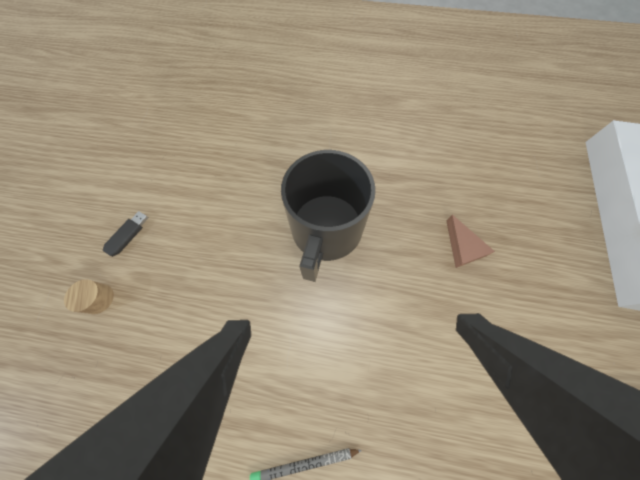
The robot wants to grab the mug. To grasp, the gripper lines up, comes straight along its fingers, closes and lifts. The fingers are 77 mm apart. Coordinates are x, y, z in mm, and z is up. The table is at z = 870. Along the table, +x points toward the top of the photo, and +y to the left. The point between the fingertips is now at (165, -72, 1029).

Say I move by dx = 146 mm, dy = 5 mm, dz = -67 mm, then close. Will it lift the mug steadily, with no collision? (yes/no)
no
